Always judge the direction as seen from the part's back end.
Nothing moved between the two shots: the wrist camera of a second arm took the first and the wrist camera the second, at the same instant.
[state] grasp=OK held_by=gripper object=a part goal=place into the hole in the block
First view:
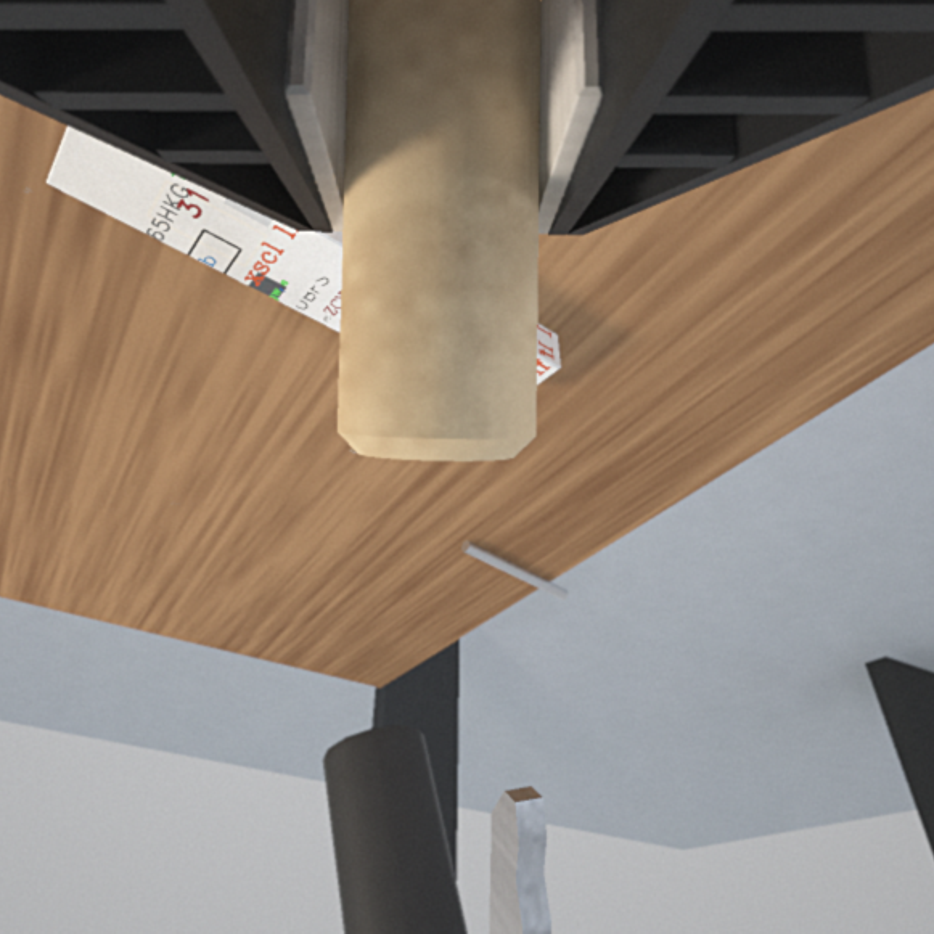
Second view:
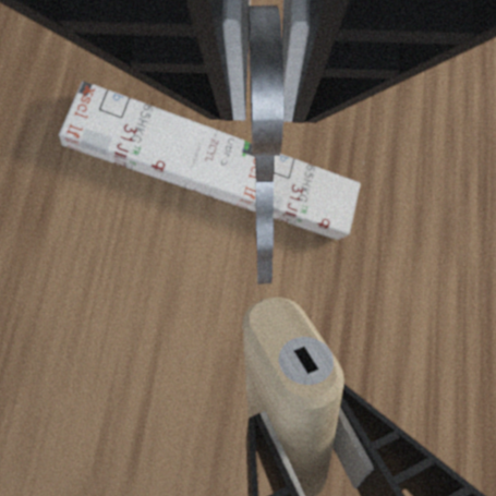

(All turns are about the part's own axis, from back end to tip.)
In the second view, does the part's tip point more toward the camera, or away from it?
away

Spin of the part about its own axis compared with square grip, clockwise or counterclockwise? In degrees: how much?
4° counterclockwise
